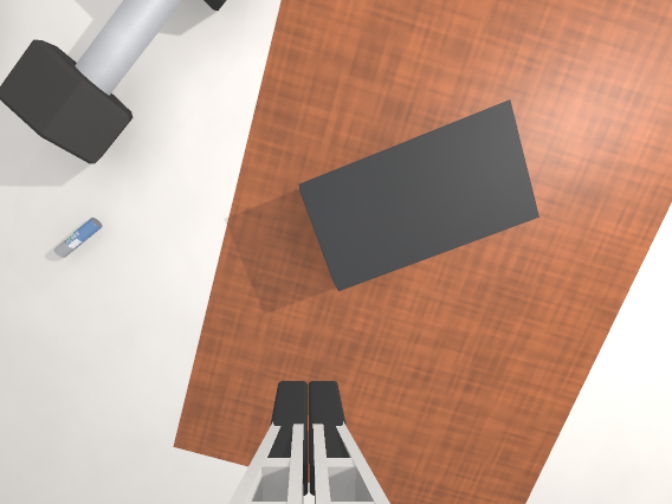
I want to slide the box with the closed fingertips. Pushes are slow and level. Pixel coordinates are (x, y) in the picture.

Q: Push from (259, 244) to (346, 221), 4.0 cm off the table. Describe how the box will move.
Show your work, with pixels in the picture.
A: In the picture, it goes mostly right.
The center of mass is at (408, 203). Projected to the push's height, it's at (415, 201).
The push's line passes through the center of mass.
Pushing right, through the center of mass, slides it with almost no turn.
Answer: It slides along with almost no turn.
